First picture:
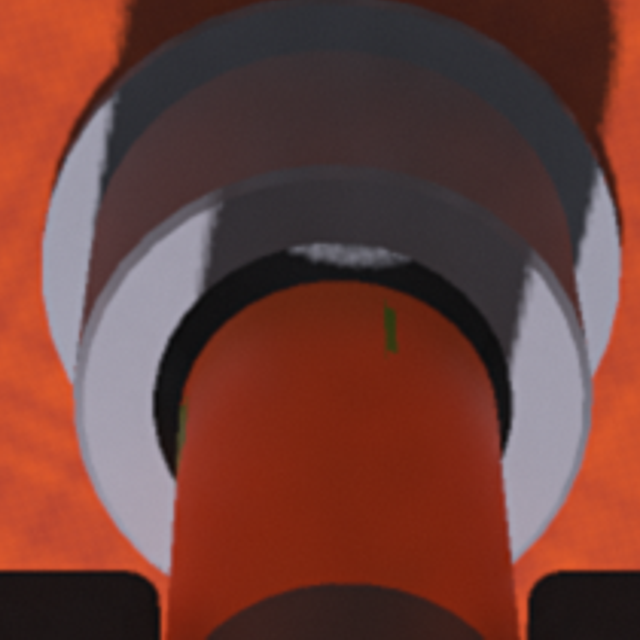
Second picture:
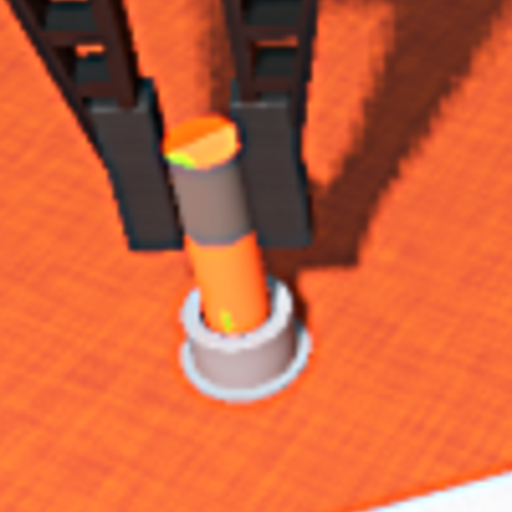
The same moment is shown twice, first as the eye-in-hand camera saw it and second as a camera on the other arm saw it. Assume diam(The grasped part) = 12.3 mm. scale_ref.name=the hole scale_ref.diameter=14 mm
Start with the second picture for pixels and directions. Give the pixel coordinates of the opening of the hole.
(236, 307)
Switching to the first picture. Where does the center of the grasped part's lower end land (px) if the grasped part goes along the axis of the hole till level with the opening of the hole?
(338, 422)
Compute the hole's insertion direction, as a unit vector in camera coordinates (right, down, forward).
[0.00, -0.32, 0.95]
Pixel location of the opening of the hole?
(333, 407)
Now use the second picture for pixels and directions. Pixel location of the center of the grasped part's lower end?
(237, 309)
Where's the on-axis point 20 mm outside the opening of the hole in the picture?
(220, 230)
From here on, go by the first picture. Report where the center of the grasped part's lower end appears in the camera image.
(338, 424)
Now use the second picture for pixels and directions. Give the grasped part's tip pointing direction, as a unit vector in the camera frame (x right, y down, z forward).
[0.00, 0.66, 0.75]
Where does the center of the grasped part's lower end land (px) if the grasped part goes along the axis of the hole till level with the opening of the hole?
(237, 310)
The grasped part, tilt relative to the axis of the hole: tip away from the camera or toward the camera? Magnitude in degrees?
0°
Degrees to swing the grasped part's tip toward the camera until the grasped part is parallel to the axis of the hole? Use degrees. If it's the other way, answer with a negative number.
0
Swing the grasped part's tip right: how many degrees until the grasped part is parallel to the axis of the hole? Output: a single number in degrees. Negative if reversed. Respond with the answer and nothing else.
0
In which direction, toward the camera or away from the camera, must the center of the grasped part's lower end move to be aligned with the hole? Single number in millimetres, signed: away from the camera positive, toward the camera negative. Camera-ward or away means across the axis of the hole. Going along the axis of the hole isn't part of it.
1
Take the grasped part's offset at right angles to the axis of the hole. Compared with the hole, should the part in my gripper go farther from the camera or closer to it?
It should go farther from the camera.
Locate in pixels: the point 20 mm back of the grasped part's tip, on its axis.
(221, 232)
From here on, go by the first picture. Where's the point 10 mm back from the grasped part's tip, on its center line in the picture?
(340, 558)
